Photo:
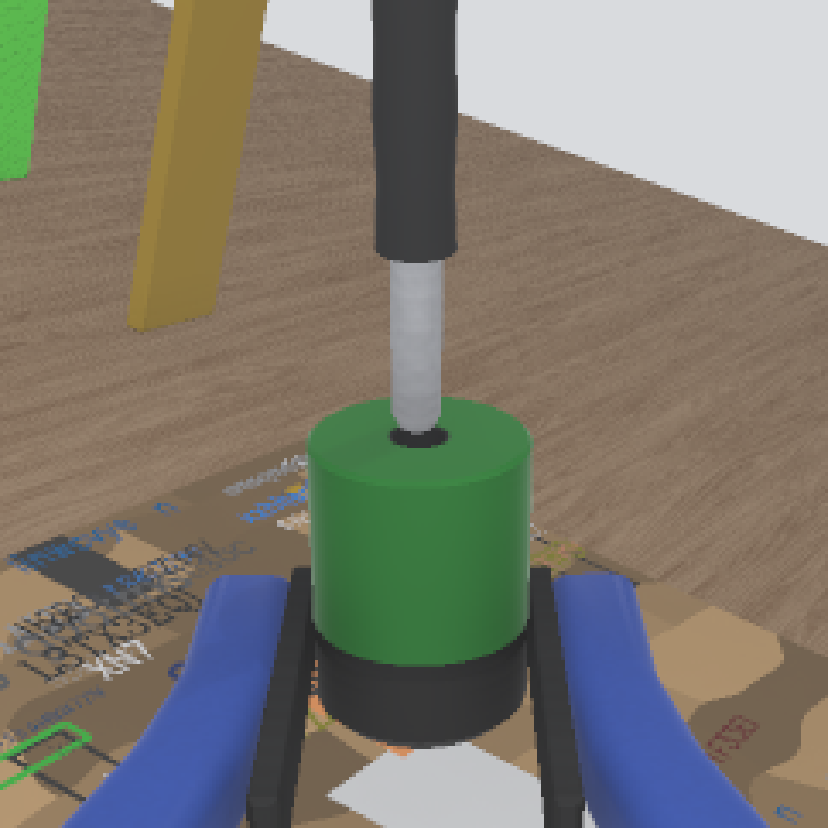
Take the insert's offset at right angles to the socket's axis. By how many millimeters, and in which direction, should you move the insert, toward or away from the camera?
1.7 mm toward the camera

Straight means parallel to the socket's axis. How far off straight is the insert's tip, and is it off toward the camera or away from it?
5°, away from the camera

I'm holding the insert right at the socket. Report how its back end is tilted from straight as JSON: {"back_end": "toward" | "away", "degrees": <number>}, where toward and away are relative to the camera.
{"back_end": "toward", "degrees": 5}

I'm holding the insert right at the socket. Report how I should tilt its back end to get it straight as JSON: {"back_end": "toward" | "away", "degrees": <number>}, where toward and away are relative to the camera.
{"back_end": "away", "degrees": 5}
